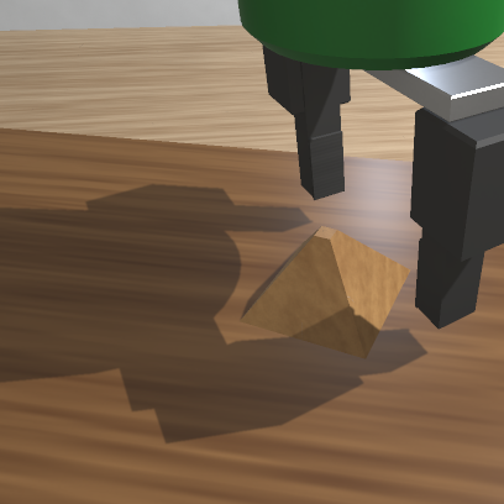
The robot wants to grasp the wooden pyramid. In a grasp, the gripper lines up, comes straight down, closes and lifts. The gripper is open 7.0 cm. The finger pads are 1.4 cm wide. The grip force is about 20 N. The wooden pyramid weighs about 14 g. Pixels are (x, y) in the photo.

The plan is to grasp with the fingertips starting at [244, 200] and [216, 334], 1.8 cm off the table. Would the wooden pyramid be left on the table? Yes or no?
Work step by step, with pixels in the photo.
Way in: clear.
Between the pads: nothing. They close 1.2 cm to the side of it.
Answer: Yes
